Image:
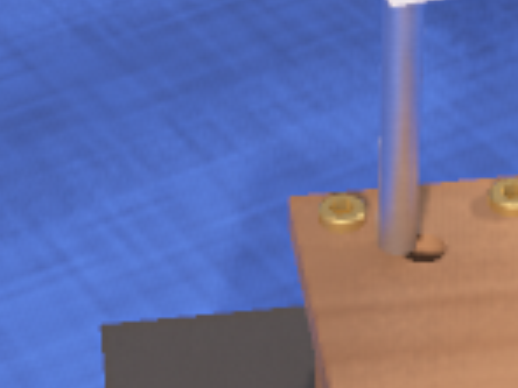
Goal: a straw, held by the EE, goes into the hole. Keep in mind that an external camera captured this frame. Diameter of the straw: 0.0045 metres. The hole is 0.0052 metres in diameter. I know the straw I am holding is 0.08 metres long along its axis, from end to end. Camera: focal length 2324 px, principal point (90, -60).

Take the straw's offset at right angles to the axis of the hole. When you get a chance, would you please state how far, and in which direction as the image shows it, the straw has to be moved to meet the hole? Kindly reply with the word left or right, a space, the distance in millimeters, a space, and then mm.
right 3 mm
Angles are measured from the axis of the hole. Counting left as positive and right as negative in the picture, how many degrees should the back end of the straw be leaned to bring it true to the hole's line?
2°
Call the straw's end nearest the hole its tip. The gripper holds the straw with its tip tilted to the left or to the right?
The tip is tilted to the left.
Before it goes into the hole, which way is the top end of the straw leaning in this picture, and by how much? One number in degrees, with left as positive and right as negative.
-2°
